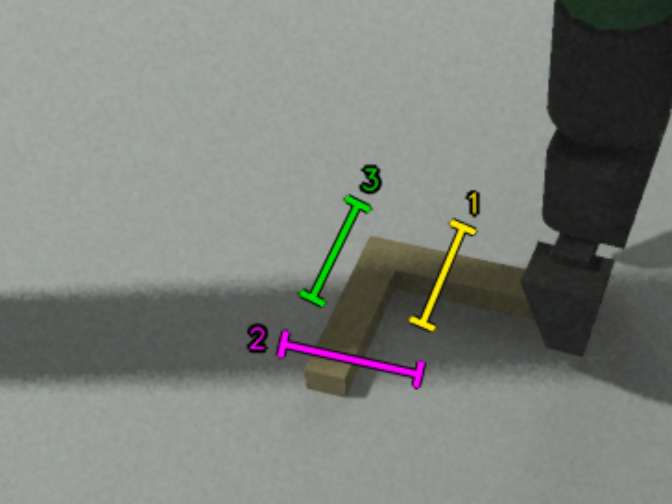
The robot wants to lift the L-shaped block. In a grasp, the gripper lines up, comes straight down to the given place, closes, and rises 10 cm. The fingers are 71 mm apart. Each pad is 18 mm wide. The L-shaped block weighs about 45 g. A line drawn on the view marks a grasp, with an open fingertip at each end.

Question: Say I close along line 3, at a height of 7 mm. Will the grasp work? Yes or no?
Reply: No
